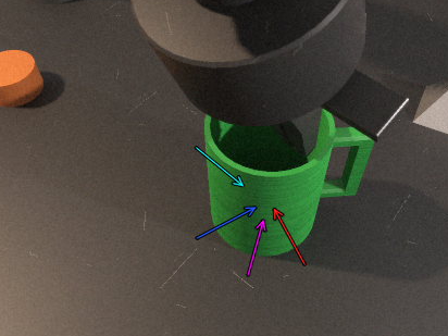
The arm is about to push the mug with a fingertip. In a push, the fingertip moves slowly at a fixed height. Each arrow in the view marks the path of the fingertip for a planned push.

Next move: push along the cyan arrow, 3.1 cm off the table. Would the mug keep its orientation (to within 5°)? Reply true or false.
false

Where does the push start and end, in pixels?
From (196, 147) to (242, 185)
